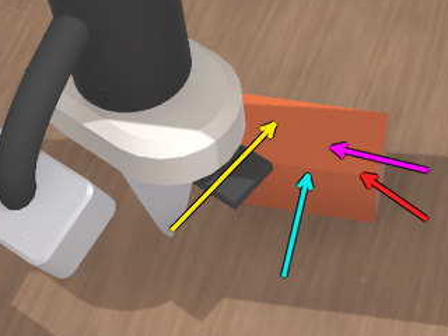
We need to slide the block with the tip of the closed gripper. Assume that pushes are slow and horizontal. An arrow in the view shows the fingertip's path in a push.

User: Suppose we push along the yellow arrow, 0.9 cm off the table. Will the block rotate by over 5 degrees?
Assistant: Yes
